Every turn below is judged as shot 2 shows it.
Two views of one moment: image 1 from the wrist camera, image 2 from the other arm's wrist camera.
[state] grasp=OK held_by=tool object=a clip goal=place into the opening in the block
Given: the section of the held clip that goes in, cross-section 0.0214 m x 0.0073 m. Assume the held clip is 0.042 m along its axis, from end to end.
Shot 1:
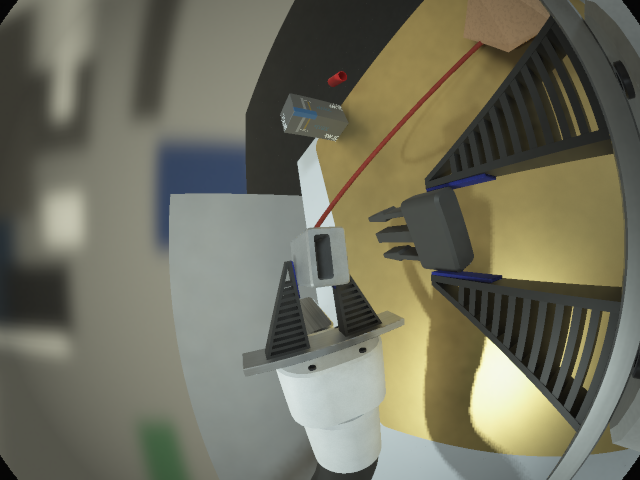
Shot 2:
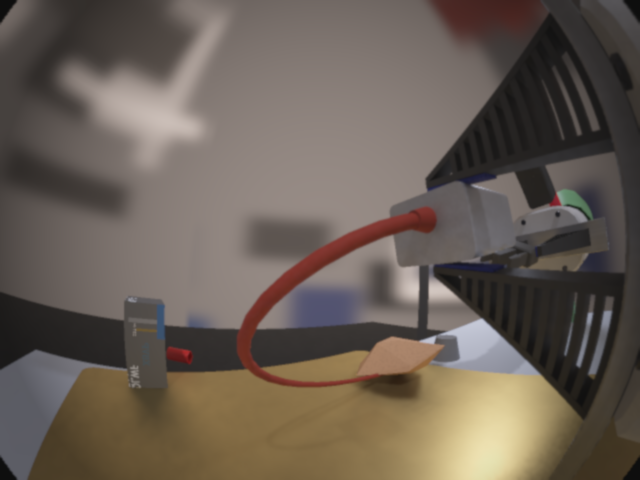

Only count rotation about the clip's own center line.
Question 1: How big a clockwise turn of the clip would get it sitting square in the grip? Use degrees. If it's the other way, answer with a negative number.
-22
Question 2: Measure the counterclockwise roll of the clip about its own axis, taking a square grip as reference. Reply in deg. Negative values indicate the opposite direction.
-22
